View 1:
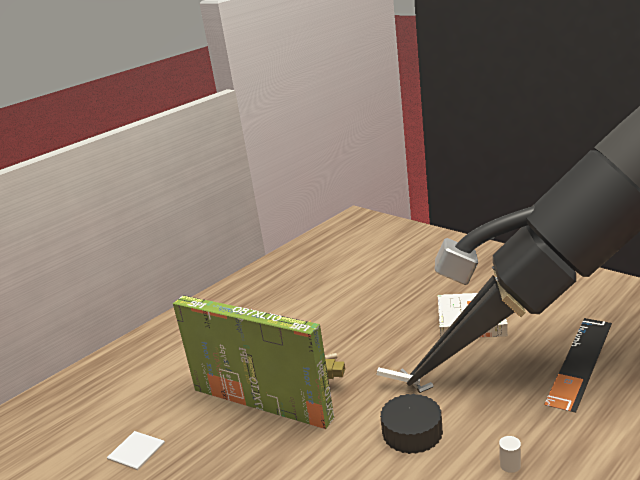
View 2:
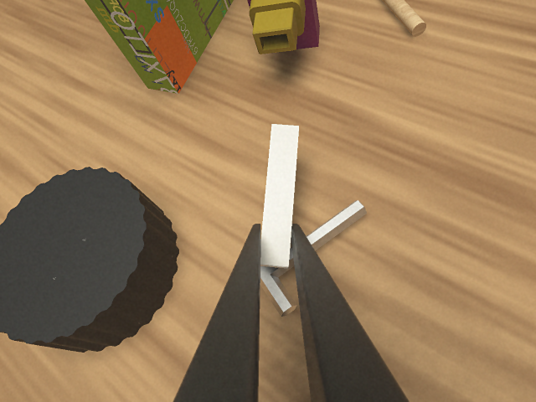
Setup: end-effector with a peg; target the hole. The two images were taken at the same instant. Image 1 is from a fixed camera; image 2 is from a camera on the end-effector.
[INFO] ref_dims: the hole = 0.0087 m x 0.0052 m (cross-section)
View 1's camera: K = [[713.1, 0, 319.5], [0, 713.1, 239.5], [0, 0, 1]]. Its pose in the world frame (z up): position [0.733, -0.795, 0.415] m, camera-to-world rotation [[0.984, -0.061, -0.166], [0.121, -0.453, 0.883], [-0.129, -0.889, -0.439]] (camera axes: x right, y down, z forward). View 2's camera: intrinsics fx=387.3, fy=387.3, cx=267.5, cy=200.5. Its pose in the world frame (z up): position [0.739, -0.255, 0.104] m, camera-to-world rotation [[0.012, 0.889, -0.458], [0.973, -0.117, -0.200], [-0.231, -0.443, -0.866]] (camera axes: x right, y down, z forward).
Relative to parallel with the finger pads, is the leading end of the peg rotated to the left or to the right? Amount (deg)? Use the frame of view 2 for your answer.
5° right

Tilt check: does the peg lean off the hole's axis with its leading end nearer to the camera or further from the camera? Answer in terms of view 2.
Nearer

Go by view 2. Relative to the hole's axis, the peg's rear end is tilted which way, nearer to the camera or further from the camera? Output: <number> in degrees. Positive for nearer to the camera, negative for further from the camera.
-12

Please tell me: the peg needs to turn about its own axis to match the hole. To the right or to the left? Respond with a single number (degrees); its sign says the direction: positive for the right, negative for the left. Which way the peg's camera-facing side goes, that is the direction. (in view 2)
-14

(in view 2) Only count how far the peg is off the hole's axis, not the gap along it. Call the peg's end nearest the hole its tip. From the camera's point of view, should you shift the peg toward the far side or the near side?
The near side

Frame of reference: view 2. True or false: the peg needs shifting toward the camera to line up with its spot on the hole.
True
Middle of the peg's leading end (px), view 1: x=377, y=371
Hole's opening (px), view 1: x=343, y=369
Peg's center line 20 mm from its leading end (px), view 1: x=399, y=376
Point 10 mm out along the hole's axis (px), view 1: x=354, y=369
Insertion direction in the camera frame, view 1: [-0.97, 0.01, 0.26]
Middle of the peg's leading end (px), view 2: x=285, y=127
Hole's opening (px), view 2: x=274, y=42
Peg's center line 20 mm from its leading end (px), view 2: x=279, y=195
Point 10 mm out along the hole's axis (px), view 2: x=271, y=66
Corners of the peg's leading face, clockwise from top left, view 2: x=271, y=123, x=299, y=125, x=298, y=131, x=271, y=129
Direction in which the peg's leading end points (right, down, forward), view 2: [0.09, -0.97, 0.24]
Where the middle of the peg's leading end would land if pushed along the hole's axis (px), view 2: x=292, y=50
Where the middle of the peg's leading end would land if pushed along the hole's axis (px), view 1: x=345, y=369

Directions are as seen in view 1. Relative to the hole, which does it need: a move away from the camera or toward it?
toward

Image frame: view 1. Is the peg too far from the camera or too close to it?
Too far from the camera, by 6 mm.

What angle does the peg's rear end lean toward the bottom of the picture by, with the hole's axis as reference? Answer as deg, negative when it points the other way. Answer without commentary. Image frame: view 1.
+11

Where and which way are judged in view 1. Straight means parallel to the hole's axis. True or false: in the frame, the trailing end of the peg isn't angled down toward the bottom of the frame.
False
